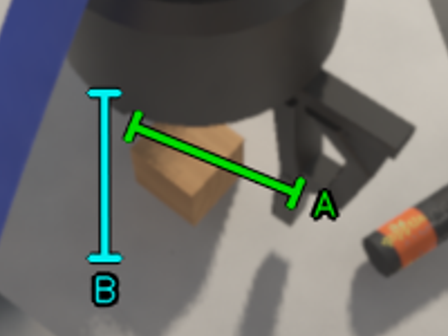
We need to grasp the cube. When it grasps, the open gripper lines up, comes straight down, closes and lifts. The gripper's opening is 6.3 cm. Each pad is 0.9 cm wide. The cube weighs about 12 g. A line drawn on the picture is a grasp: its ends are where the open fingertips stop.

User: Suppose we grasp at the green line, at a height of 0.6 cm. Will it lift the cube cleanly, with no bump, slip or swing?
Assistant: Yes.
